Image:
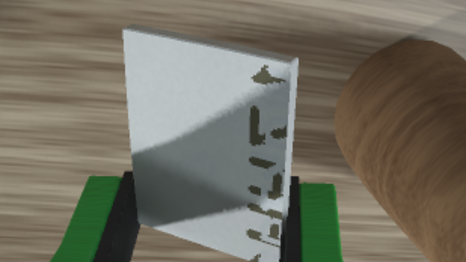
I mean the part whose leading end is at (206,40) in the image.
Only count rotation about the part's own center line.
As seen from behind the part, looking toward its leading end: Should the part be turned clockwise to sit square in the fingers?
yes
